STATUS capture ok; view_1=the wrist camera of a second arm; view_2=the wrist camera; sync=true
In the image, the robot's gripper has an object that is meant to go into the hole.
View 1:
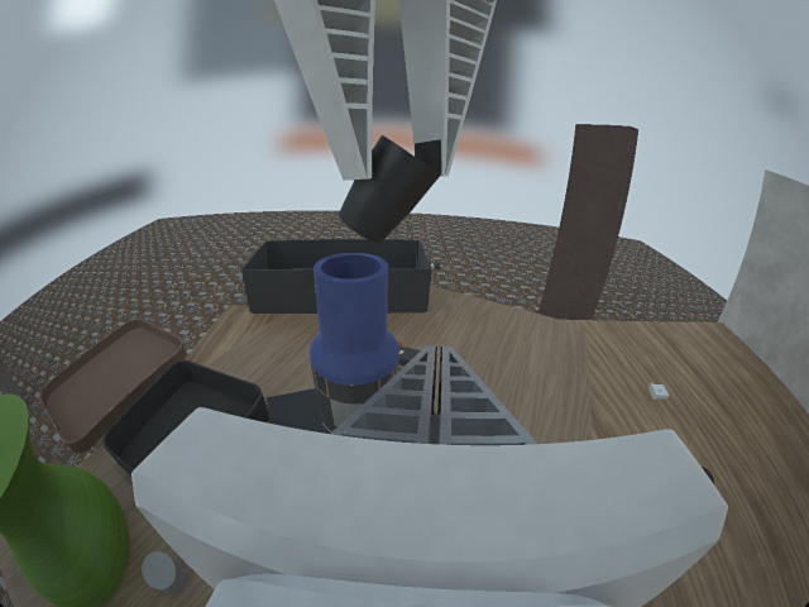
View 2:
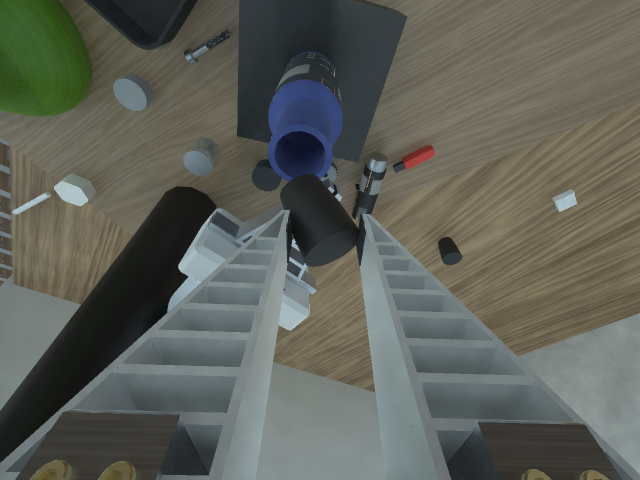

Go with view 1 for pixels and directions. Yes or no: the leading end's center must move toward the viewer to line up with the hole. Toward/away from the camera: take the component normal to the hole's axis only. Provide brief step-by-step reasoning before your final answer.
View 1: leading end at (360, 226), hole at (350, 265)
View 2: leading end at (300, 190), hole at (300, 156)
Let g be the gap along the axis, d the offset away from view 1's camera, and s the offset to the right in view 1
s ≈ 4.2 mm
In view 1 it looks 14.7 mm out along the axis: 0.92 g + 0.39 d - 0.01 s = 14.7
In view 2 it looks 14.5 mm out along the axis: 0.47 g - 0.85 d + 0.26 s = 14.5
Solving: g = 18.4 mm, d = -5.6 mm
So: No
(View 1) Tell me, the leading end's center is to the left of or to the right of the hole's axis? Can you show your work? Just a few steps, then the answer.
Leading end at (360, 226), hole at (350, 265)
Gap along the axis ≈ 18.5 mm
Pushed straight in, it lands at (361, 271)
Its miss has a component of 10.2 px to the right
Scale that way ≈ 2.44 px/mm
Offset = 10.2 / 2.44 = 4.2 mm
So: Right
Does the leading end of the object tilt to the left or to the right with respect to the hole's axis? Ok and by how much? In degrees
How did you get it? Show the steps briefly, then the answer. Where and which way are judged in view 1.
Leading end at (360, 226)
30 mm back along its center line: (406, 161)
If it were straight, that would be at (362, 147)
The difference has a component of 45.1 px to the right
At about 2.81 px/mm, that's 45.1 / 2.81 = 16.0 mm
Its back end leans asin(16.0 / 30) = 32° that way, so its leading end points to the left
So: 32° left
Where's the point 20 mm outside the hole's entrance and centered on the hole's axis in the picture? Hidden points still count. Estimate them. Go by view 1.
(350, 219)
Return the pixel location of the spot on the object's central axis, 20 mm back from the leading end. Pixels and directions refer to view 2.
(319, 224)
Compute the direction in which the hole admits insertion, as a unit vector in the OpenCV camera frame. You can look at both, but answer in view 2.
[0.01, -0.69, 0.73]
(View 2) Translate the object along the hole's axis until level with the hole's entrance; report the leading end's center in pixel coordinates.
(303, 169)
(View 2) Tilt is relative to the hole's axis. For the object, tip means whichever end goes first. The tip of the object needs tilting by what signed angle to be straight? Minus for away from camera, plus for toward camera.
-14°
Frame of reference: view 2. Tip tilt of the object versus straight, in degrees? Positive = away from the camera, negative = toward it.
-14°
